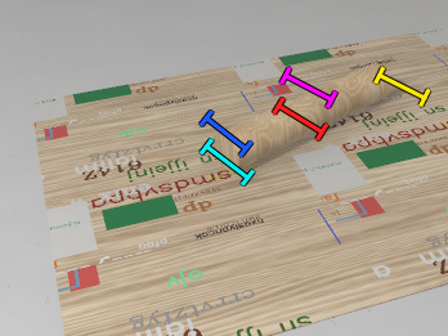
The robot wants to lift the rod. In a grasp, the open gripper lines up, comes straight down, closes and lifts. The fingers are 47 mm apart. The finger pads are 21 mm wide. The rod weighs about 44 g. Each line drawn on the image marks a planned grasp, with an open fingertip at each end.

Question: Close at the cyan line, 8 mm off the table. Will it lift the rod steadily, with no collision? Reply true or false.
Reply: true
